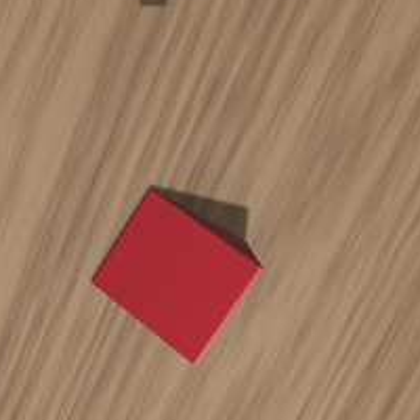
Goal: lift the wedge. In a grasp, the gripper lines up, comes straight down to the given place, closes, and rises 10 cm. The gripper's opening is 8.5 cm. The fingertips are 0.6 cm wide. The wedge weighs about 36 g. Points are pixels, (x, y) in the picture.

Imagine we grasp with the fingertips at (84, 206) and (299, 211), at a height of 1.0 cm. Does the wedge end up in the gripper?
No
